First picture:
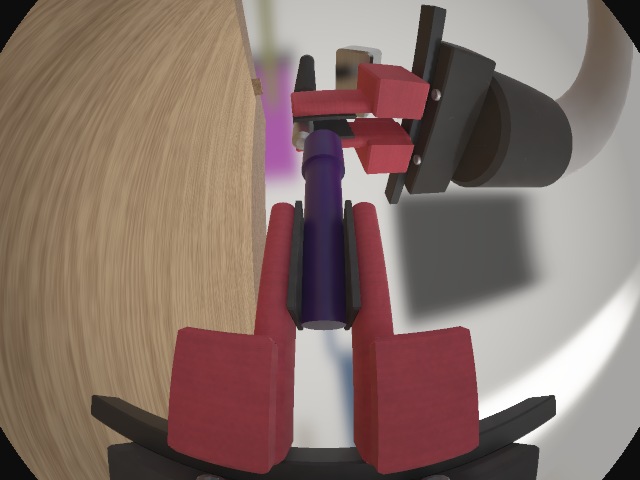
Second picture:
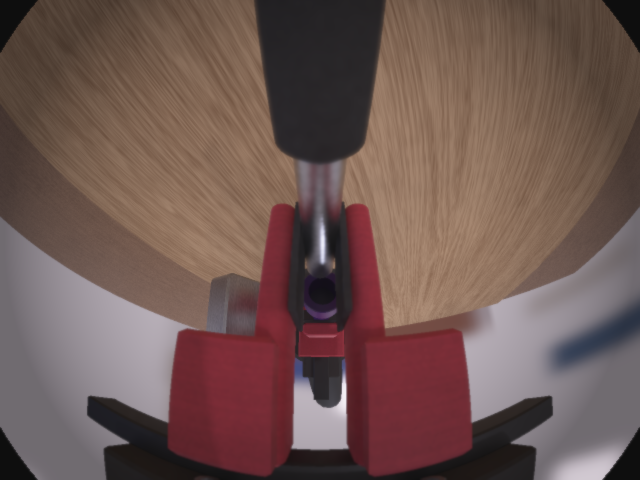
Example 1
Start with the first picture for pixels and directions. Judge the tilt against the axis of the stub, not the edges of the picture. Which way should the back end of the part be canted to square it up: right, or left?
It should be canted right.
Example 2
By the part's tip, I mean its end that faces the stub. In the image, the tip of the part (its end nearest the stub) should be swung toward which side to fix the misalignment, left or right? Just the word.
left
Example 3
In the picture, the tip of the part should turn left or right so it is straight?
left
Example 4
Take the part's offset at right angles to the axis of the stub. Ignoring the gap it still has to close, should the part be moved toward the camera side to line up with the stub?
Yes
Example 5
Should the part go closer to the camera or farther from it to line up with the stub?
Closer
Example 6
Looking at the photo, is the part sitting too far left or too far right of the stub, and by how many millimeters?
Too far right, 7.2 mm
